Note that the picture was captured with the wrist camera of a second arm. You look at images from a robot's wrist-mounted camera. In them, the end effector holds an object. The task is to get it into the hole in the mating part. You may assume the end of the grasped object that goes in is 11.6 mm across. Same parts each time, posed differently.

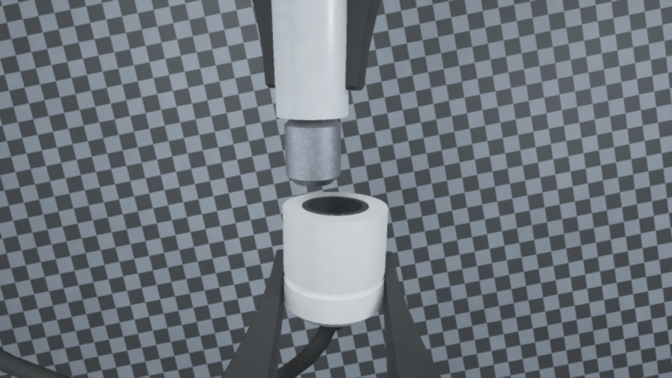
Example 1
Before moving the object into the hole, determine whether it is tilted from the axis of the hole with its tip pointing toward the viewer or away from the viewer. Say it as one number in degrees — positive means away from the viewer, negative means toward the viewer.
2
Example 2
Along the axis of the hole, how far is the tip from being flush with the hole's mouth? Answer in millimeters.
6 mm

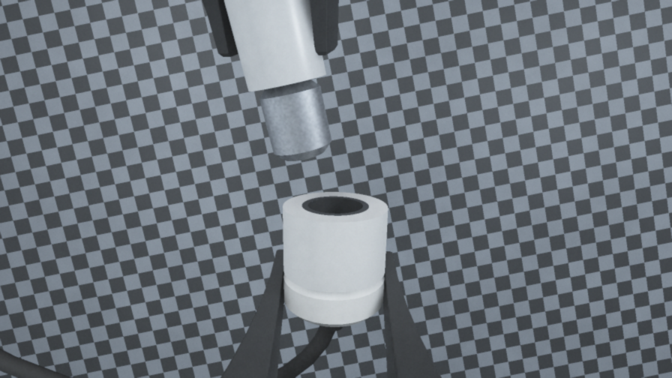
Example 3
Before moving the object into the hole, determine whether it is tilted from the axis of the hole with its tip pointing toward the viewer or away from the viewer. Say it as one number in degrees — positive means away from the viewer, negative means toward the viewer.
4
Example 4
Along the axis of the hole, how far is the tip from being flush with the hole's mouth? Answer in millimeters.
12 mm

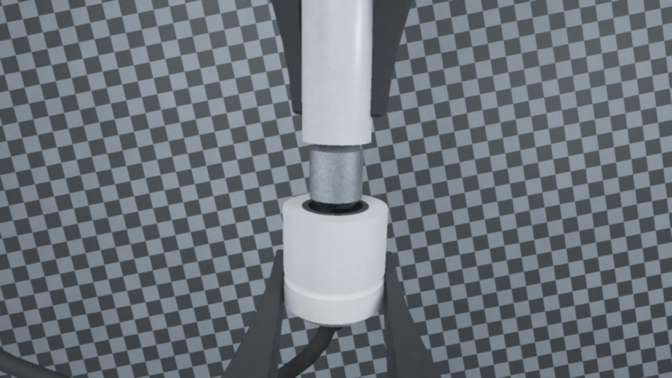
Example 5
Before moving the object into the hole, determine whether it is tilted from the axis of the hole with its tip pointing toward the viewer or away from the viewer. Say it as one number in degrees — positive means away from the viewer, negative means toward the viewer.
0
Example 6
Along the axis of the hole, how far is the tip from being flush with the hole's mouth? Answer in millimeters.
0 mm

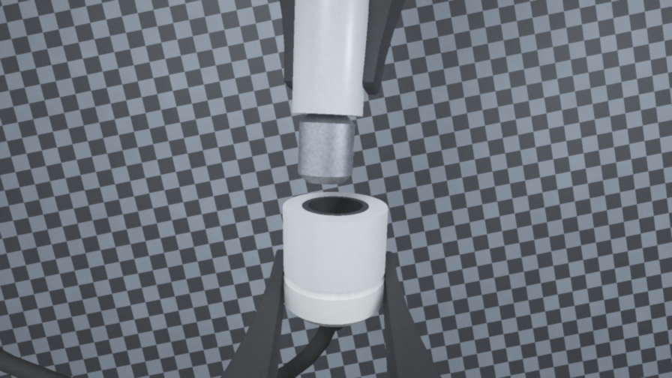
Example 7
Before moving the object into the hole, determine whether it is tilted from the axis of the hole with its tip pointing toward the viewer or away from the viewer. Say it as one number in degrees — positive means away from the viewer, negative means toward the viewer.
-5
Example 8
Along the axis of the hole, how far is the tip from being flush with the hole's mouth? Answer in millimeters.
6 mm

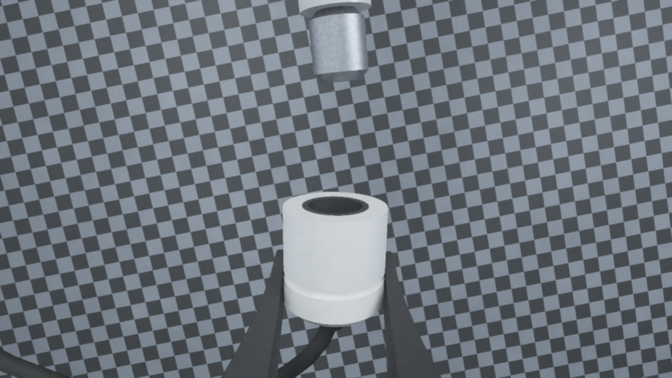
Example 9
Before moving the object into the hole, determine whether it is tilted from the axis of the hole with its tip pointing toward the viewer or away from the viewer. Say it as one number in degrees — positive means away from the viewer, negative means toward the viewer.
0
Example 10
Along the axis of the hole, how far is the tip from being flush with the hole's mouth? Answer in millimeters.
27 mm

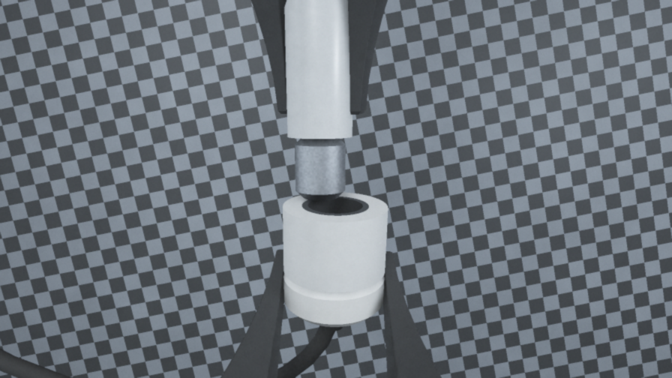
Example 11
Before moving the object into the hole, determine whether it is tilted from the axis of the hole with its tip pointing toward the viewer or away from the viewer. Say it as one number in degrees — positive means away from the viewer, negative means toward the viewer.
-3
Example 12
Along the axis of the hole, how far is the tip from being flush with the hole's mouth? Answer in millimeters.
0 mm

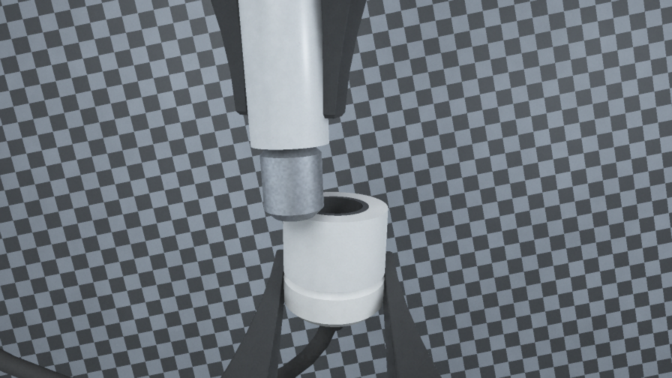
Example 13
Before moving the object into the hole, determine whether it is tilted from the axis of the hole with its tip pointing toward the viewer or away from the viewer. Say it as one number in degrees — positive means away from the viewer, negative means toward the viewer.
-1
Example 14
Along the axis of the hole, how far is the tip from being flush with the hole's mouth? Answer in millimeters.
1 mm
